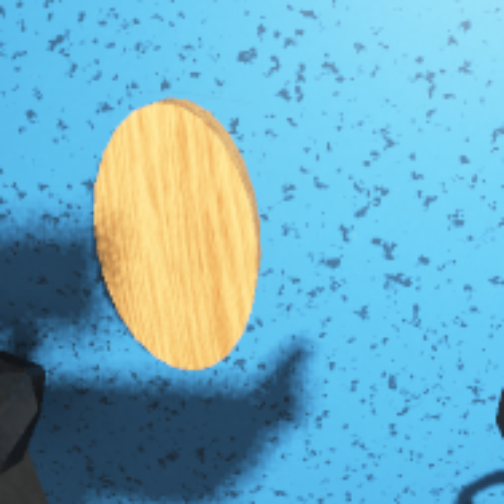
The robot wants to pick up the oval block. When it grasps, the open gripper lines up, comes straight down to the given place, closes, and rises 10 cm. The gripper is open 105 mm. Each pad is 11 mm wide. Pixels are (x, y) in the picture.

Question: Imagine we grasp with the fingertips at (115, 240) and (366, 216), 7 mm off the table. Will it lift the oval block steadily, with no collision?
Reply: No.
